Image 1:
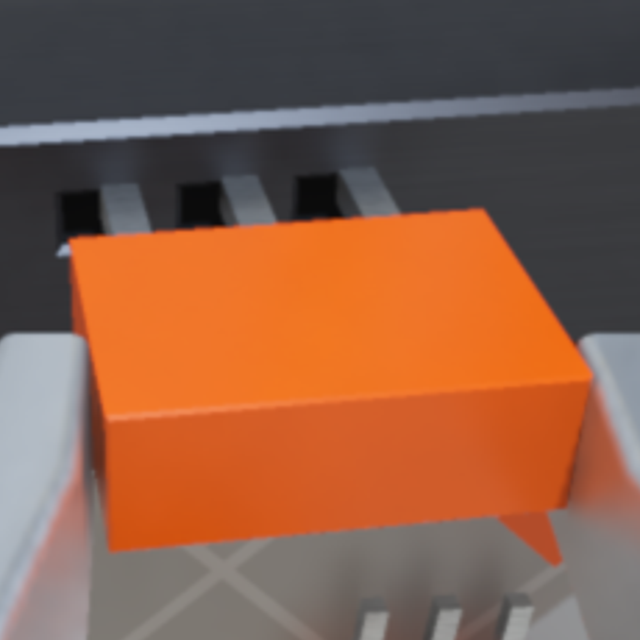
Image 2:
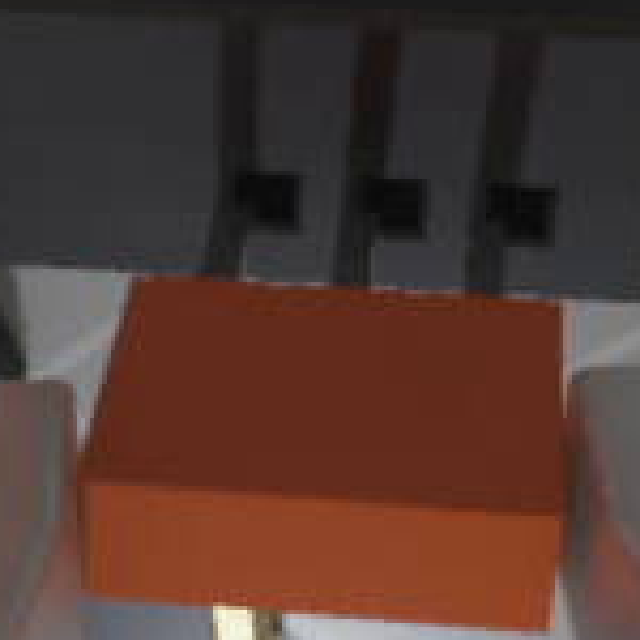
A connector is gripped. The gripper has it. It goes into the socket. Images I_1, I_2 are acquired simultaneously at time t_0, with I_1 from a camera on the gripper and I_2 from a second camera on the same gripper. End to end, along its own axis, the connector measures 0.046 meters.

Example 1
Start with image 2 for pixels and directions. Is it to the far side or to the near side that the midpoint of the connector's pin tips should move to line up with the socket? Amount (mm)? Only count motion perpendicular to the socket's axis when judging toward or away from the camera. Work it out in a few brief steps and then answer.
Image 2: tip at (359, 227), socket at (390, 208)
Image 1: tip at (238, 192), socket at (209, 213)
Let g be the gap along the axis, d the offset away from image 2's camera, and s the offset to the right in image 2
s ≈ -2.7 mm
In image 2 it looks 2.0 mm out along the axis: 0.55 g + 0.83 d + 0.01 s = 2.0
In image 1 it looks -1.0 mm out along the axis: 0.49 g - 0.8 d - 0.33 s = -1.0
Solving: g = 0.1 mm, d = 2.4 mm
=> Near side, 2.4 mm
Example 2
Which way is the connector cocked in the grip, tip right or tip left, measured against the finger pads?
Right
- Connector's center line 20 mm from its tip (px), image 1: (278, 294)
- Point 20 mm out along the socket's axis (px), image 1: (246, 316)
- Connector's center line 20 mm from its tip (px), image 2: (342, 354)
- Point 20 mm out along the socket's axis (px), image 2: (375, 335)
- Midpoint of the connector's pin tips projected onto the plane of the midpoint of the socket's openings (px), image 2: (359, 226)
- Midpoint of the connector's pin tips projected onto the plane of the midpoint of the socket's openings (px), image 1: (238, 191)
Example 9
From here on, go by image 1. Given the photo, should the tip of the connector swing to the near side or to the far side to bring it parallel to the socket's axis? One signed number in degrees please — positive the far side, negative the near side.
0
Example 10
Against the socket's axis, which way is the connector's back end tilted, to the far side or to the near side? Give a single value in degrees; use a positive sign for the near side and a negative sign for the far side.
0
